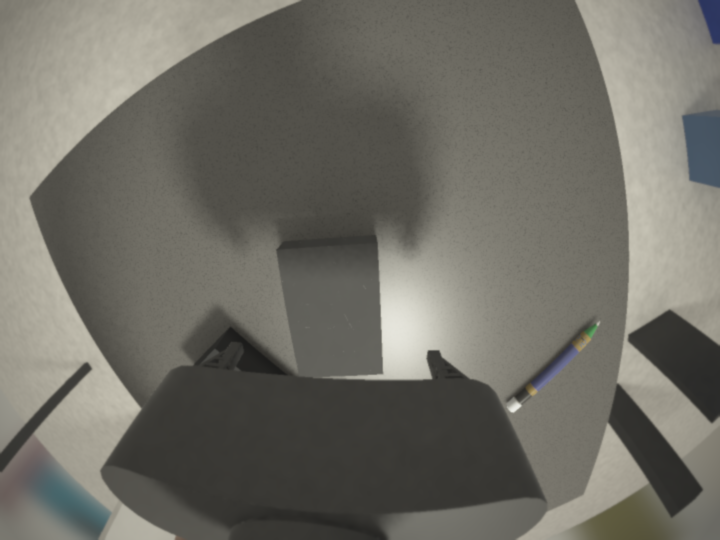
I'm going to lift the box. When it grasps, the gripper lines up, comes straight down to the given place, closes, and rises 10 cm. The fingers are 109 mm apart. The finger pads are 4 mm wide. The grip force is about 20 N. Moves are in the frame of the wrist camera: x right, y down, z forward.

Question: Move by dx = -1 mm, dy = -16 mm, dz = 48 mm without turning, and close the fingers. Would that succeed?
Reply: Yes
